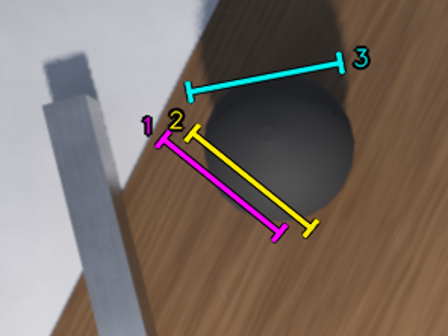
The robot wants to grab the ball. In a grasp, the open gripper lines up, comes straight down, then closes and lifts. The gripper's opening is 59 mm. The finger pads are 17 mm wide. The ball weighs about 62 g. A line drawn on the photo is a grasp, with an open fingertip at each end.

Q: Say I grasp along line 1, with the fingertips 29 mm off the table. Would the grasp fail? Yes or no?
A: Yes
